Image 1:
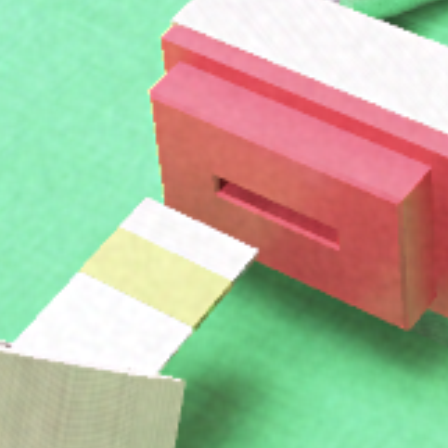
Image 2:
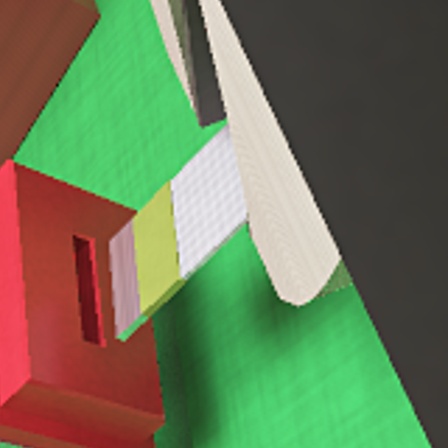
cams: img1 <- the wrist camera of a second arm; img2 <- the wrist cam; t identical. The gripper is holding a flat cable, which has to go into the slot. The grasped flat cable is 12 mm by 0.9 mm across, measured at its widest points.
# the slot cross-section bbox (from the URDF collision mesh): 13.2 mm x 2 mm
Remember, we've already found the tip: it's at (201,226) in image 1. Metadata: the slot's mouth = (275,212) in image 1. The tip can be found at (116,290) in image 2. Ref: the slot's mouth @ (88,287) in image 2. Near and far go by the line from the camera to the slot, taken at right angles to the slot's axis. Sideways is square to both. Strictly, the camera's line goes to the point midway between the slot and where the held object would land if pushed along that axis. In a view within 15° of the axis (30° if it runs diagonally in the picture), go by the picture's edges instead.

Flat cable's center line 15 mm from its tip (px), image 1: (100,341)
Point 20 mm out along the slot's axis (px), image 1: (137,359)
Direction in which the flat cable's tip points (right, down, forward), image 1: [0.52, -0.52, 0.68]
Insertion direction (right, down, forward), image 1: [0.55, -0.50, 0.67]
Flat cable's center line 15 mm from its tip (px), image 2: (211,197)
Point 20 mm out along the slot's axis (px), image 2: (206,169)
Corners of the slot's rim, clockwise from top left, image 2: (74,233), (91,239), (102,344), (85,338)
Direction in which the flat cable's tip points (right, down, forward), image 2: [-0.63, 0.46, 0.62]
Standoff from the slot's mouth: 5.4 mm
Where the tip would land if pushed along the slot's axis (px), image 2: (86,319)
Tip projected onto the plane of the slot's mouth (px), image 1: (237,189)
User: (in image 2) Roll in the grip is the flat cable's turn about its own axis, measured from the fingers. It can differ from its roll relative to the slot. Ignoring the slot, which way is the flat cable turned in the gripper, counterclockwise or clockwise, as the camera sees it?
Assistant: It's turned clockwise in the gripper.
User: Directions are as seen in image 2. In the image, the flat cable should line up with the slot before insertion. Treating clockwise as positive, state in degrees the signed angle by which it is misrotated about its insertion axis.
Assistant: +3°
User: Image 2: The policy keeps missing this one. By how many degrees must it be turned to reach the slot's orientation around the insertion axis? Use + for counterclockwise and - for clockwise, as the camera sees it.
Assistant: 3°
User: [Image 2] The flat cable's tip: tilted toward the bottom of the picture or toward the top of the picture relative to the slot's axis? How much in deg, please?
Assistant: 0 degrees
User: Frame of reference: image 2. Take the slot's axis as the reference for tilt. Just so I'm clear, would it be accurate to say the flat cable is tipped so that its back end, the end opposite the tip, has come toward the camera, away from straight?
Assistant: No
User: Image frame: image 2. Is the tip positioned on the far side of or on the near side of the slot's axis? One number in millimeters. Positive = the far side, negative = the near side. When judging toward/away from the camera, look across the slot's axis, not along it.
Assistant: -3.7
